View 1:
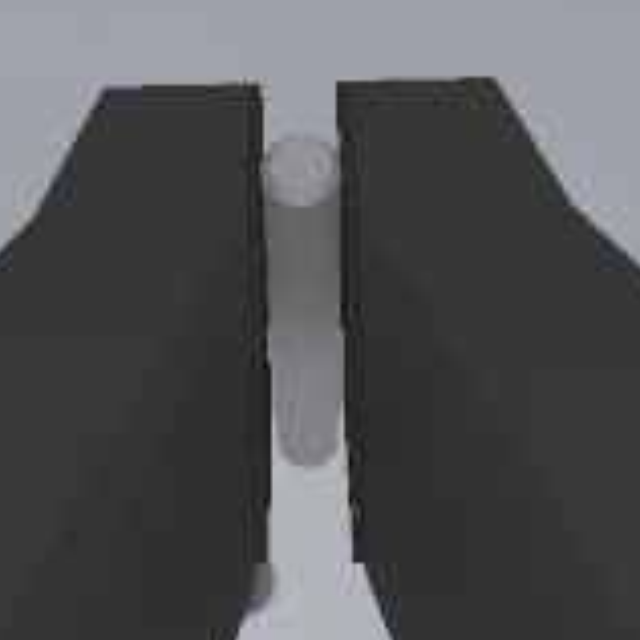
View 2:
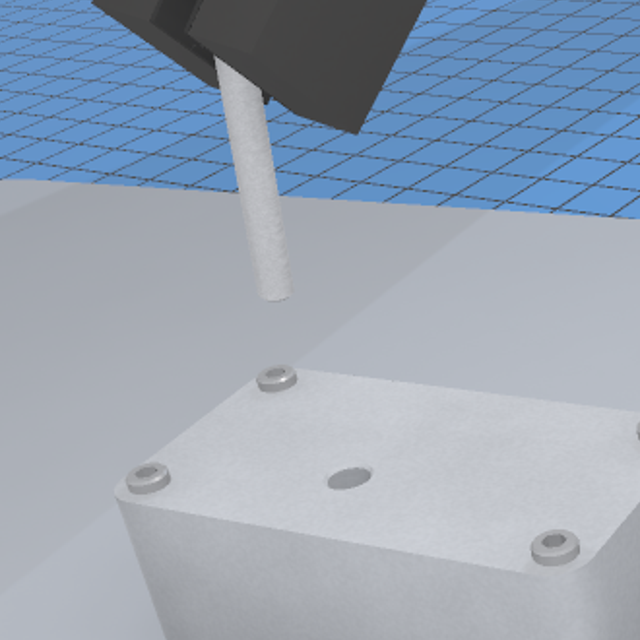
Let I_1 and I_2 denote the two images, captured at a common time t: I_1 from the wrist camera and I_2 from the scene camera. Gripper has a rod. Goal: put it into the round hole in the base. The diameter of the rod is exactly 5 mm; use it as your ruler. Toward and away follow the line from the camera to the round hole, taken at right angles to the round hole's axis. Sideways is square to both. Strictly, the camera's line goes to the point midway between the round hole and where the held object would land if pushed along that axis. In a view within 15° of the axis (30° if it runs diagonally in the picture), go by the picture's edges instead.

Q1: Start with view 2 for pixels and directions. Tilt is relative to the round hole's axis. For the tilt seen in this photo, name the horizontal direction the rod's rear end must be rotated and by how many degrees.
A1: Left, 4°
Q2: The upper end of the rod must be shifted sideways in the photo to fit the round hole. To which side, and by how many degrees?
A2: Left, 4°
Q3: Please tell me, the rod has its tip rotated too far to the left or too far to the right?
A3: Too far to the left.
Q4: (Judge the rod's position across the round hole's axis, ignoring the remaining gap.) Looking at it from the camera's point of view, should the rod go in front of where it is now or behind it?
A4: behind
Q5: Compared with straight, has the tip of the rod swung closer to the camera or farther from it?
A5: farther
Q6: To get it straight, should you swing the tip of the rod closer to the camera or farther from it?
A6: closer
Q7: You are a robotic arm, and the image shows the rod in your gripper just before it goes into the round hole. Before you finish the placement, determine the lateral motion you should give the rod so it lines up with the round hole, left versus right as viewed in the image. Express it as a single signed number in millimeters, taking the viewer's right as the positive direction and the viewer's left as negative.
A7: +3.3 mm
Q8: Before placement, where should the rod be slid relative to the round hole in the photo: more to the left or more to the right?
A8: It should be slid more to the right.
